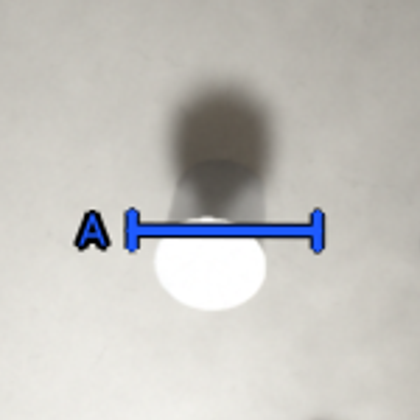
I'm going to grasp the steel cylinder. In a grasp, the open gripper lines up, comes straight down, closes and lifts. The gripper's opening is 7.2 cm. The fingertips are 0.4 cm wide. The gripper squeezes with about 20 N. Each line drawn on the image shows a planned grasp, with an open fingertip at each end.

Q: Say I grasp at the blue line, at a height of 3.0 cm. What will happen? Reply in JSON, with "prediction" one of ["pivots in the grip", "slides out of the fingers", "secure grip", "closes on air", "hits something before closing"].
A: {"prediction": "secure grip"}
